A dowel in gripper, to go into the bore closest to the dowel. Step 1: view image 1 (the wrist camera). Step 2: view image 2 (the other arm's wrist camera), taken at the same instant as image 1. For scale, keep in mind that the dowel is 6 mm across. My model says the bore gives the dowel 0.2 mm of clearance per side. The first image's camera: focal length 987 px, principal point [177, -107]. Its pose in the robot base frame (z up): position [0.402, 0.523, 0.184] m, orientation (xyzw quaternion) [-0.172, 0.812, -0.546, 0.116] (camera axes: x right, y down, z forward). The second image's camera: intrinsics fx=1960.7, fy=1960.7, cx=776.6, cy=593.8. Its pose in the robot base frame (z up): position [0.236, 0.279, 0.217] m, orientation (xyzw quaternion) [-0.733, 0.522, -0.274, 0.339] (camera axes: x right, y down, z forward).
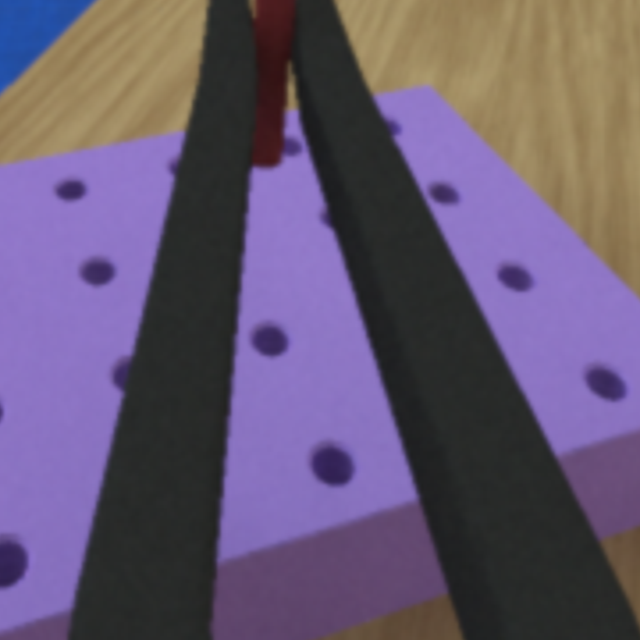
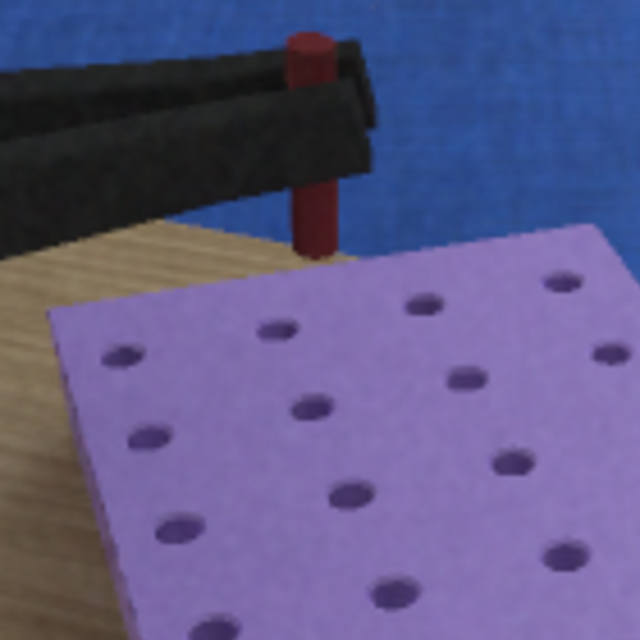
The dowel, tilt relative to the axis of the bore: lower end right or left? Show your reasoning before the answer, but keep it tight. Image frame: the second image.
Lower end at [315, 247]
20 mm back along its center line: [312, 110]
If it were straight, that would be at [299, 106]
The difference has a component of 12.0 px right
At about 8.08 px/mm, that's 12.0 / 8.08 = 1.5 mm
Its tail end leans asin(1.5 / 20) = 4° that way, so its lower end points left
=> Left
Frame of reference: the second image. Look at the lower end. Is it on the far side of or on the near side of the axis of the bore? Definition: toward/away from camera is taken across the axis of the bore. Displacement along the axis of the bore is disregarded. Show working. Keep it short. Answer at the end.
The second image: lower end at [315, 247], bore at [349, 493]
The first image: lower end at [263, 157], bore at [270, 338]
Let g be the gap along the axis, d the offset away from the second image's camera, and s the offset to the right in the second image
s ≈ -1.1 mm
In the second image it looks 32.9 mm out along the axis: 0.82 g + 0.58 d = 32.9
In the first image it looks -2.5 mm across the axis (right is positive): -0.97 d - 0.24 s = -2.5
Solving: g = 38.1 mm, d = 2.8 mm
=> Far side
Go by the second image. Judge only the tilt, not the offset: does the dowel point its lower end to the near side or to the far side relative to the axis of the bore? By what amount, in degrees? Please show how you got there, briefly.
Lower end at [315, 247]
20 mm back along its center line: [312, 110]
If it were straight, that would be at [299, 106]
The difference has a component of 3.3 px to the near side
At about 3.38 px/mm, that's 3.3 / 3.38 = 1.0 mm
Its tail end leans asin(1.0 / 20) = 3° that way, so its lower end points to the far side
=> 3° to the far side
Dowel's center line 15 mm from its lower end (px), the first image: [269, 70]
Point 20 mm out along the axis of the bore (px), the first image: [275, 245]
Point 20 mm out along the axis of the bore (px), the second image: [337, 375]
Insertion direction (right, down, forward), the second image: [-0.05, 0.78, 0.62]
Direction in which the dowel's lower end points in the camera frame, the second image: [-0.13, 0.76, 0.64]
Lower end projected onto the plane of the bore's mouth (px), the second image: [341, 483]
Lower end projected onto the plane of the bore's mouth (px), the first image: [255, 345]
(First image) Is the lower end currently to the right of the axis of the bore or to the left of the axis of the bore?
Left
